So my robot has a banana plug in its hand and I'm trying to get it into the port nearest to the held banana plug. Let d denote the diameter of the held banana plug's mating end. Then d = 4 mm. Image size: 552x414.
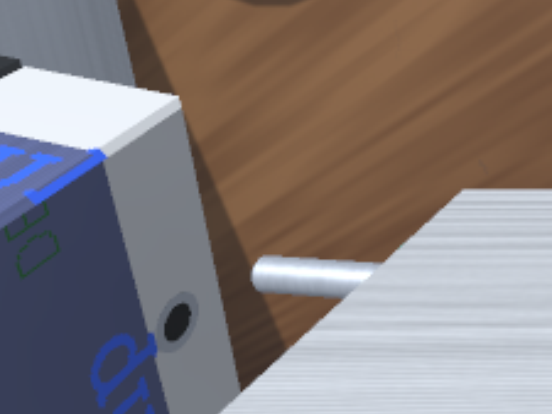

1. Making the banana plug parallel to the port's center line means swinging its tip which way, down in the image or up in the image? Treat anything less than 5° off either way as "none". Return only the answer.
Up
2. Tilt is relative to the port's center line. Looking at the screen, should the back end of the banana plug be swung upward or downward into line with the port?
downward
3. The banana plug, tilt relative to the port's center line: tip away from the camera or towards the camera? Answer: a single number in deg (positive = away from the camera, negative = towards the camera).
5.2
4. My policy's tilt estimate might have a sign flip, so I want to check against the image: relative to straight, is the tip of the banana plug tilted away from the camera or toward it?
The tip is tilted away from the camera.
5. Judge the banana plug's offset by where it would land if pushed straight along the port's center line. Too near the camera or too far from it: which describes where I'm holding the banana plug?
Too near the camera.
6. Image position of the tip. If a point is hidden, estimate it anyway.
(259, 273)
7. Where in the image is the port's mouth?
(177, 322)
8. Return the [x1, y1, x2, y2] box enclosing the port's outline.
[163, 302, 190, 341]
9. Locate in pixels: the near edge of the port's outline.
(165, 320)
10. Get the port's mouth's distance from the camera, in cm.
12.0 cm
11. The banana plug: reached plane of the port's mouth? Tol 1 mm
No
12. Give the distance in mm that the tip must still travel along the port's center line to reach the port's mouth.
9.8 mm
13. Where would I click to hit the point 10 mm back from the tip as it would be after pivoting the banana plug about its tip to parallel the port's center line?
(341, 292)
